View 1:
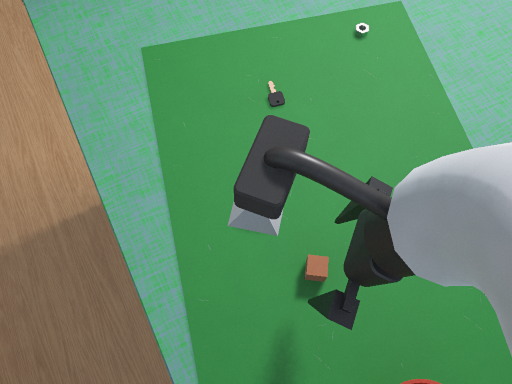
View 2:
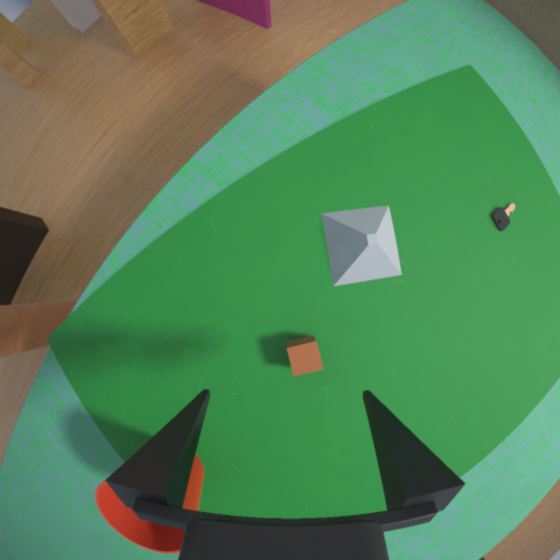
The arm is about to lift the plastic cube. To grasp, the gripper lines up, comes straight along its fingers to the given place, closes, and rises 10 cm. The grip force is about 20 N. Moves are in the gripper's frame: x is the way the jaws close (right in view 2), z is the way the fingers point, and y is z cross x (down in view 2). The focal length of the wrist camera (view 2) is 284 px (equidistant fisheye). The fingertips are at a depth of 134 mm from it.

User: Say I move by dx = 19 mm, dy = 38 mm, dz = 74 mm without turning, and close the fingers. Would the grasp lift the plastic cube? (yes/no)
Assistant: no

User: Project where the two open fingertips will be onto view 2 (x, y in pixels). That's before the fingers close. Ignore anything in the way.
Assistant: (261, 366) and (358, 365)

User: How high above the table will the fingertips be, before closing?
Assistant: 4 mm

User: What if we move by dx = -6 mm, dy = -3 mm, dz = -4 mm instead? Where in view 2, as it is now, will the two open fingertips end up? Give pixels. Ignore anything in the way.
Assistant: (195, 391) and (353, 394)

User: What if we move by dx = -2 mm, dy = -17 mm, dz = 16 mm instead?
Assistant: (209, 348) and (357, 349)
